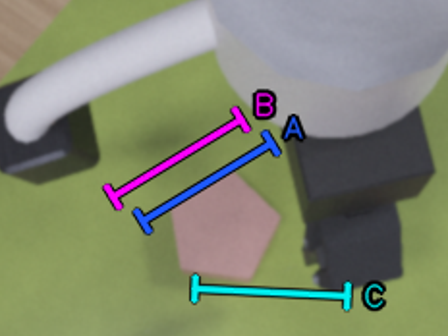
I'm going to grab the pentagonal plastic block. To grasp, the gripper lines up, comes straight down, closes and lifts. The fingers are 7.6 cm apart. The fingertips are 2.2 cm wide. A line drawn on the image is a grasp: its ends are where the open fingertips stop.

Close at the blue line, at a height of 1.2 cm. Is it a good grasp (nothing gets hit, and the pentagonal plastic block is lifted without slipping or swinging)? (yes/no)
yes
